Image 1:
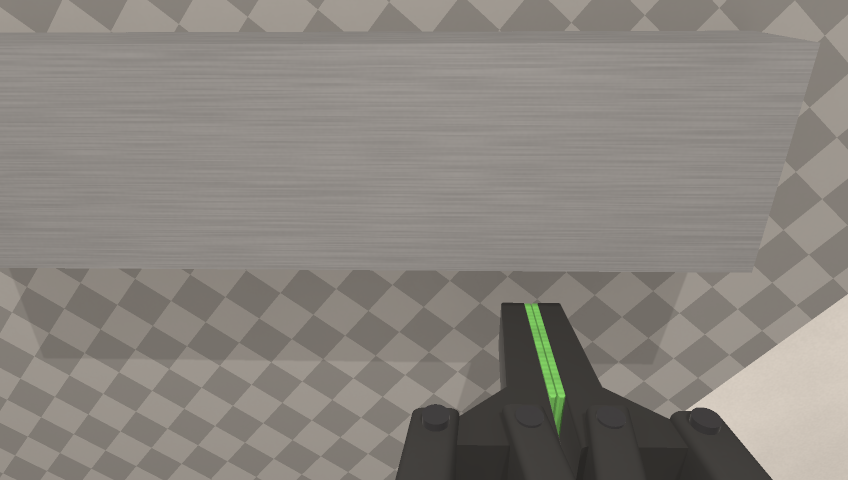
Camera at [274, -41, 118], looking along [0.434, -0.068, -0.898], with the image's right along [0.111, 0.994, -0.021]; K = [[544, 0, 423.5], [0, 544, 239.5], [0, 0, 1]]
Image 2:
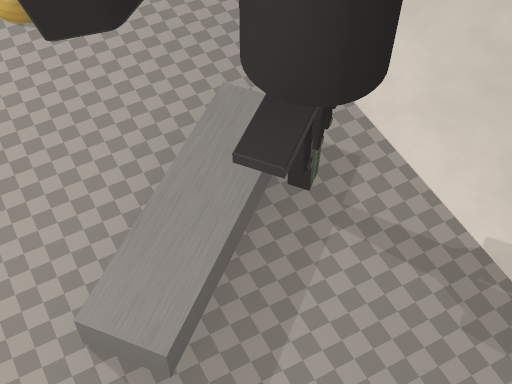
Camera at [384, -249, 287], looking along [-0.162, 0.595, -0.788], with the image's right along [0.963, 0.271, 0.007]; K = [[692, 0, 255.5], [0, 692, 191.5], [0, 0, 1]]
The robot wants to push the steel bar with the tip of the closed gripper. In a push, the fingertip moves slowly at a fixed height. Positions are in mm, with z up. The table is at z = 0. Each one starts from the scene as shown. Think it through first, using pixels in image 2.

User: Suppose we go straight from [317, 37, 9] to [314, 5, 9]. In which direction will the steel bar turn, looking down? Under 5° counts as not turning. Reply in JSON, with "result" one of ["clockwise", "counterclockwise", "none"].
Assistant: Center of mass: [200, 211]
Path: [274, 87] to [254, 126]
Looking along the push, its line passes 4 mm left of the center of mass.
That leaves almost no lever to turn it.
Answer: {"result": "none"}

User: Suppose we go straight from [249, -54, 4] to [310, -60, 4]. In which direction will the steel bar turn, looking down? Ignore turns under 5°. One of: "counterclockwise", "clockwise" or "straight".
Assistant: Center of mass: [200, 211]
Path: [104, 186] to [210, 222]
The line of the push goes through the center of mass.
That leaves almost no lever to turn it.
Answer: straight
